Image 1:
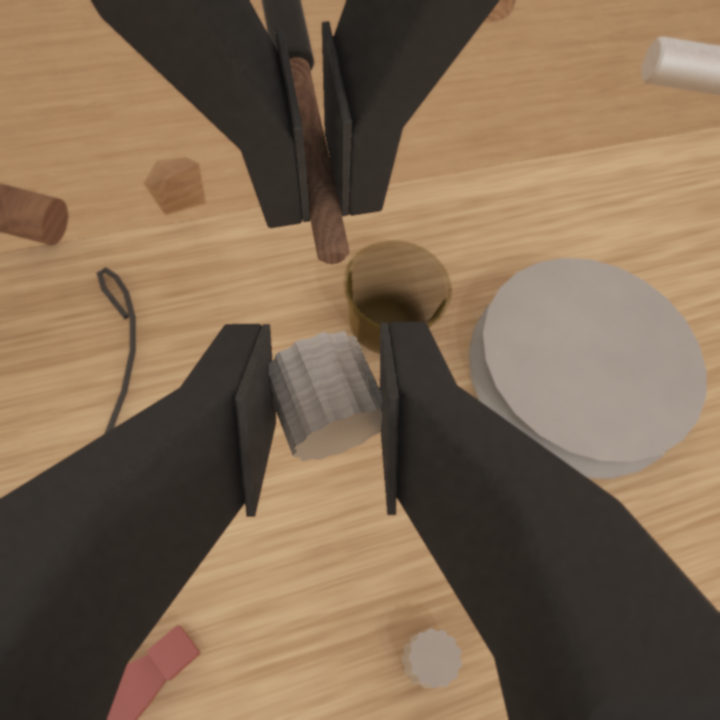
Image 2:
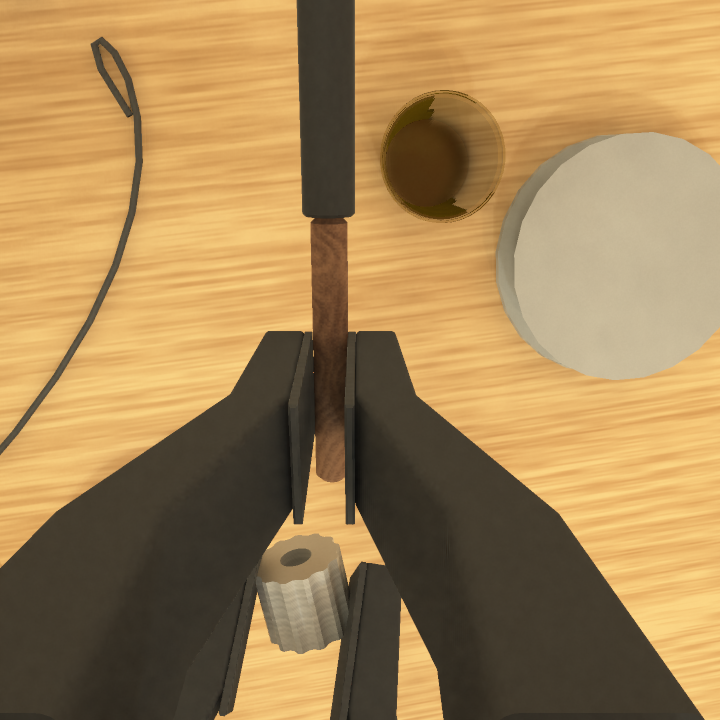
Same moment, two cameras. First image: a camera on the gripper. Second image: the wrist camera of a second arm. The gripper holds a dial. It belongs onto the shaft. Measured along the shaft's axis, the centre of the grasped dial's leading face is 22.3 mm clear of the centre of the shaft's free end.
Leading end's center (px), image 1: (310, 360)
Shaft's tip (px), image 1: (334, 258)
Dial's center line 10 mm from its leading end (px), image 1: (327, 400)
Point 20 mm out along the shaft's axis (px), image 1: (351, 339)
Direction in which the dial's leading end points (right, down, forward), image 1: [-0.38, -0.84, 0.40]
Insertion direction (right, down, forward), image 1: [-0.19, -0.91, 0.36]
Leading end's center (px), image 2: (295, 557)
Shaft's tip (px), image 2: (332, 477)
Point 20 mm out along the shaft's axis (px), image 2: (333, 553)
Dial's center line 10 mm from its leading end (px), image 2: (304, 593)
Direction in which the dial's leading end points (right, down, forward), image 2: [-0.19, -0.95, -0.23]
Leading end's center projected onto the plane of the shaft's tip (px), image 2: (292, 473)
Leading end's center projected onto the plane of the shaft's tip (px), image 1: (294, 269)
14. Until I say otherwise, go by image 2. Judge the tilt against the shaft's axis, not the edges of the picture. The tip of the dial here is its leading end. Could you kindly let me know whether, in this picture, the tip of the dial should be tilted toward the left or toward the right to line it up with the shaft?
The tip should be tilted toward the right.
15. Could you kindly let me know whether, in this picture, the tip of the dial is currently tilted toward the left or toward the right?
The tip is tilted toward the left.
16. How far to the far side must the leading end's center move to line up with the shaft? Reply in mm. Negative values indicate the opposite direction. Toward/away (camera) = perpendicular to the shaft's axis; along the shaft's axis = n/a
-2.7
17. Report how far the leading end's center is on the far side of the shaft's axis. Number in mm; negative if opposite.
2.7
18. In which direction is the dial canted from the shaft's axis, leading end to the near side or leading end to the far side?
Far side
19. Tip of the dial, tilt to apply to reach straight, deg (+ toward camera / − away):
5°
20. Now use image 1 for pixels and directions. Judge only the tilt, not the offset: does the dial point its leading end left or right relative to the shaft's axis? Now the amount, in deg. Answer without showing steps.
11 deg left
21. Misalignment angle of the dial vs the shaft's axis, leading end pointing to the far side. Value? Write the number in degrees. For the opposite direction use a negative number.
4
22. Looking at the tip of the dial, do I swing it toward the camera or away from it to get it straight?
Toward
